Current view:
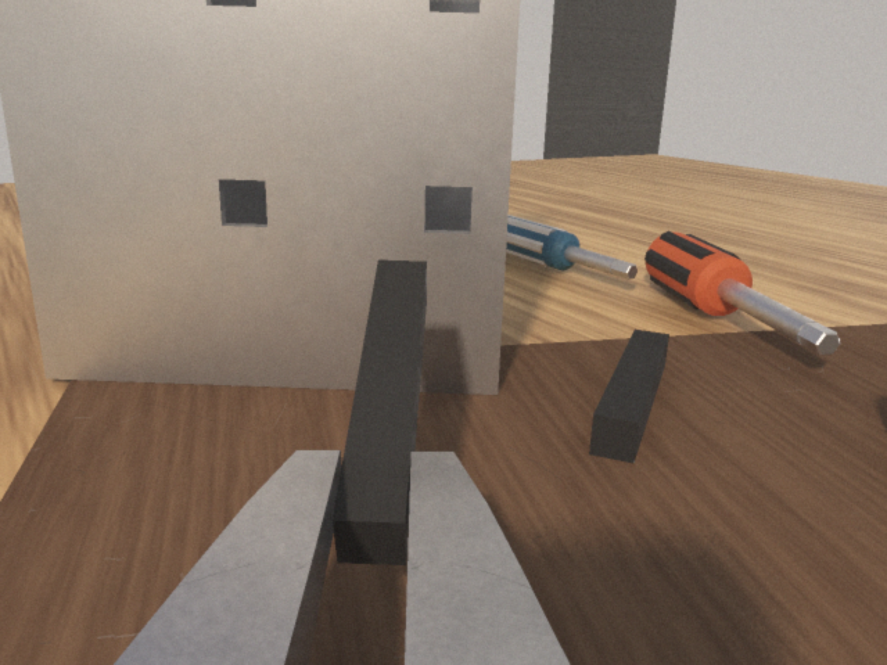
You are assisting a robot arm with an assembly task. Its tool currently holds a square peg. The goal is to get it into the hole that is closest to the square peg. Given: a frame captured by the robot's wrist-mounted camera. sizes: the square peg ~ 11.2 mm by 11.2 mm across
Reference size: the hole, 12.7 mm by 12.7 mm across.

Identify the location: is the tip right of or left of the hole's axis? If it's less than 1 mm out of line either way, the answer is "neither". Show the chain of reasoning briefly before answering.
Tip at (403, 280), hole at (448, 210)
Gap along the axis ≈ 35.7 mm
Pushed straight in, it lands at (412, 246)
Its miss has a component of 35.5 px left
Scale that way ≈ 3.64 px/mm
Offset = 35.5 / 3.64 = 9.8 mm
Answer: Left

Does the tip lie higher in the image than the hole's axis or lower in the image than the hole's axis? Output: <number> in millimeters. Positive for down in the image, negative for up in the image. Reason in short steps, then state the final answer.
Tip at (403, 280), hole at (448, 210)
Gap along the axis ≈ 35.7 mm
Pushed straight in, it lands at (412, 246)
Its miss has a component of 36.8 px down in the image
Scale that way ≈ 3.6 px/mm
Offset = 36.8 / 3.6 = 10.2 mm
Answer: 10.2

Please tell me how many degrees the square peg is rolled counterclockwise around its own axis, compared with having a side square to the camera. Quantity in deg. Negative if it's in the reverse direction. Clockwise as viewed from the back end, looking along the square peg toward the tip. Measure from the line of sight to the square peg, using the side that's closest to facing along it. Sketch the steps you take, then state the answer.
Across its tip, its midline runs from (378, 279) to (427, 281)
Square to the camera, that would run from (379, 277) to (426, 283)
So it's rolled about 7° counterclockwise
Answer: 7

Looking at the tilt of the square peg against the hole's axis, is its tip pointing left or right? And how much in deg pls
0 degrees

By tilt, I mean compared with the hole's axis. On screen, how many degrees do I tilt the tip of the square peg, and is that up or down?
20°, down
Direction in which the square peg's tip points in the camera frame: [0.03, -0.63, 0.78]
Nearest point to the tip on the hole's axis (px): (445, 237)
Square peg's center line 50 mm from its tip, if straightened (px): (380, 358)
